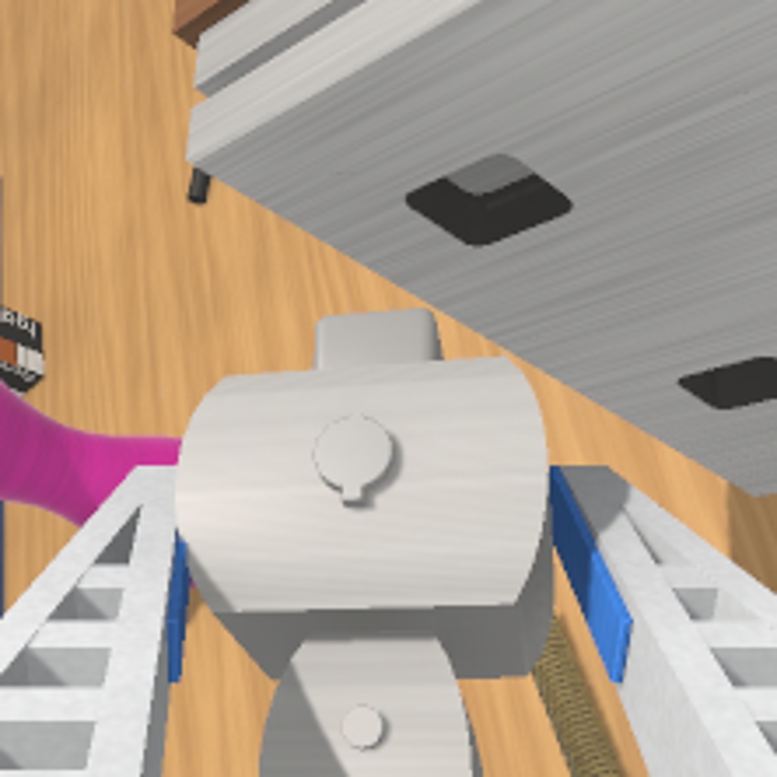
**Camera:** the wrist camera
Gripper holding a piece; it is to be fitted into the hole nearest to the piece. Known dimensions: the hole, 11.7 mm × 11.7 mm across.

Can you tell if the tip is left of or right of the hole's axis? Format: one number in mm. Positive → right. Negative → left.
-9
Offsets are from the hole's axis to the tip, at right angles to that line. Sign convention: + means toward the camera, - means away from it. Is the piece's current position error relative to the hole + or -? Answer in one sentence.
The error is -.
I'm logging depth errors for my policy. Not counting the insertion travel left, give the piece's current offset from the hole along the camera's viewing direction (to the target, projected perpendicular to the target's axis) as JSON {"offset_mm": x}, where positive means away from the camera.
{"offset_mm": 1}
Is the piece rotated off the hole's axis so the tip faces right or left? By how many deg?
1.9° left
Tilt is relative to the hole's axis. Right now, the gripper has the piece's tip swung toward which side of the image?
Left
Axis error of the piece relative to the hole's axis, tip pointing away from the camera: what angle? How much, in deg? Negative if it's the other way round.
4.0
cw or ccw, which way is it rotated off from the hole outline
cw
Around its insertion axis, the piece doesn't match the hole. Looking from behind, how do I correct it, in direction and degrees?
Counter-clockwise by 32.2°
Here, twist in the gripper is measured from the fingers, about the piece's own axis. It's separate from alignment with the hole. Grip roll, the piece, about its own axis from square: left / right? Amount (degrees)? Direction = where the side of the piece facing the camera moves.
13.4° left
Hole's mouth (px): (488, 203)
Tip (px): (381, 340)
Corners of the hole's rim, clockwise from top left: (395, 198), (504, 148), (582, 208), (474, 250)
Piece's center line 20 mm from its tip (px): (379, 556)
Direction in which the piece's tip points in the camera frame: [0.05, -0.91, 0.41]
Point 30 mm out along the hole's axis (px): (485, 524)
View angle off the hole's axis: 57.6°
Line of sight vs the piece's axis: 59.8°
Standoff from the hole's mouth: 13 mm
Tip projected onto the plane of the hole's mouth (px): (387, 210)
